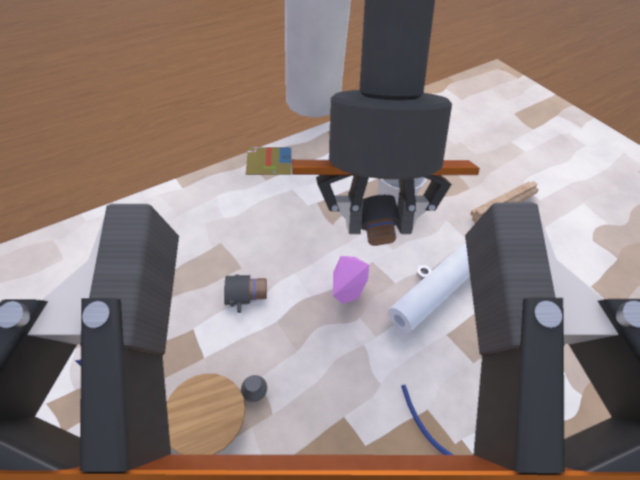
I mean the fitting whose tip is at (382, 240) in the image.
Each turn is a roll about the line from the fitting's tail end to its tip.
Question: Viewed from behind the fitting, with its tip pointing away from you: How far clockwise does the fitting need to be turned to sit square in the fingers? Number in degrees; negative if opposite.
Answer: -16
